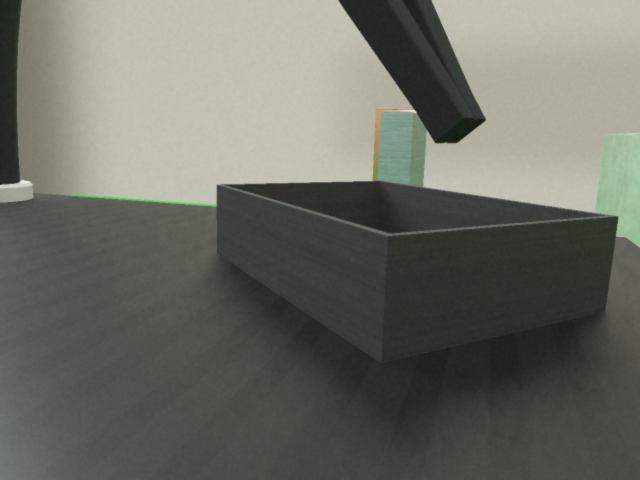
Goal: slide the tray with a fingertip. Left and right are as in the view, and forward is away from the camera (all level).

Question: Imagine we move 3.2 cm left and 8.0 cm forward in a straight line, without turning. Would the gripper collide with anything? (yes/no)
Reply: no
